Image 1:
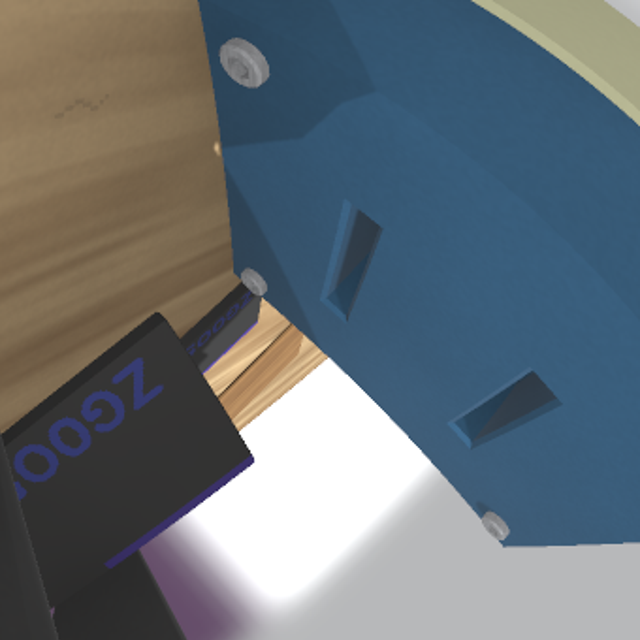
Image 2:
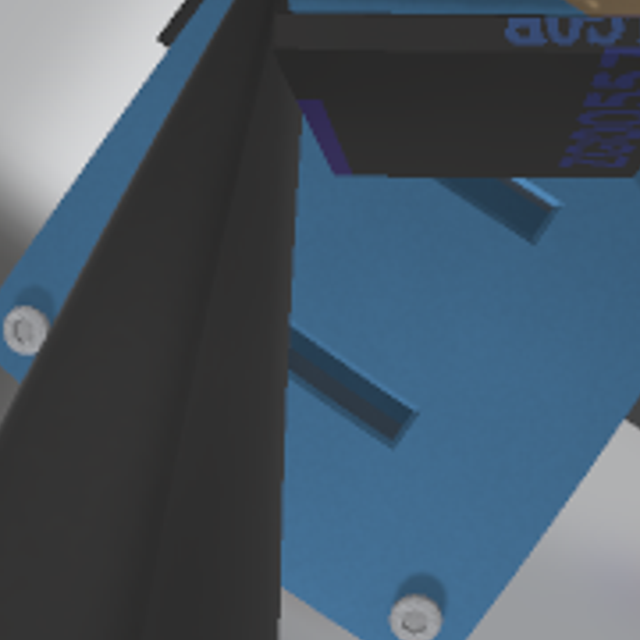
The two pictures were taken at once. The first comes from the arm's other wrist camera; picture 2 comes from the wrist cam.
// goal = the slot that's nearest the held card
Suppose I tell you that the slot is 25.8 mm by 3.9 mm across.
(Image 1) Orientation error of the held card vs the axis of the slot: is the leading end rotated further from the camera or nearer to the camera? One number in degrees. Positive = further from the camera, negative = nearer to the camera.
-3
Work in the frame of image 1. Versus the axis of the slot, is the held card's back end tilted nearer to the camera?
No
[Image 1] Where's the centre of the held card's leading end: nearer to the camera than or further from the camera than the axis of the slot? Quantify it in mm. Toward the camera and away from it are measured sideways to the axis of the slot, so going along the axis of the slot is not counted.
Nearer, 6.6 mm
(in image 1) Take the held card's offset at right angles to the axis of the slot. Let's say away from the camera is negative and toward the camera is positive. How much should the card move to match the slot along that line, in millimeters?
-6.6 mm
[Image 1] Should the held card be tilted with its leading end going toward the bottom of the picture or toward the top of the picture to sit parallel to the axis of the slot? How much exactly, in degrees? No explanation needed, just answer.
Up, 7 degrees
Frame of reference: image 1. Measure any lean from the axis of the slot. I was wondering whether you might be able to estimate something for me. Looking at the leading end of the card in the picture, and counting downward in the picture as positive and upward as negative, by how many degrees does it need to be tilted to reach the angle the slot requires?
-7°
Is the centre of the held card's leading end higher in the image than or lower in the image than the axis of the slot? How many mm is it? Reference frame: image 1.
Higher, 1.0 mm
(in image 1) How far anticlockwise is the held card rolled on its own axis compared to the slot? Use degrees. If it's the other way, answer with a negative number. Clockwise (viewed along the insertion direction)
34
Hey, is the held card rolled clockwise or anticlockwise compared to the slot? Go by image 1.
Anticlockwise
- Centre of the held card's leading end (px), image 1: (214, 393)
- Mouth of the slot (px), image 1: (346, 270)
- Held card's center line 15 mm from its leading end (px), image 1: (103, 478)
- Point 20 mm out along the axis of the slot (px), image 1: (240, 379)
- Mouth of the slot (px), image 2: (438, 152)
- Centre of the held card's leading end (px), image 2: (484, 166)
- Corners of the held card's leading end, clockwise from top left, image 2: (335, 150), (632, 153), (633, 178), (334, 176)
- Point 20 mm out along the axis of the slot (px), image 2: (423, 124)
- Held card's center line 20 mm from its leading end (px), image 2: (491, 96)
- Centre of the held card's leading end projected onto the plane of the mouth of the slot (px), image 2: (490, 191)
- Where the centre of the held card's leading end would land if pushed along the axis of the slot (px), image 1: (357, 247)
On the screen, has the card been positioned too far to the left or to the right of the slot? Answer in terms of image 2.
It has been positioned too far to the right.
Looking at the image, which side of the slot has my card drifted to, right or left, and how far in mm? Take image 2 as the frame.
Right, 5.3 mm
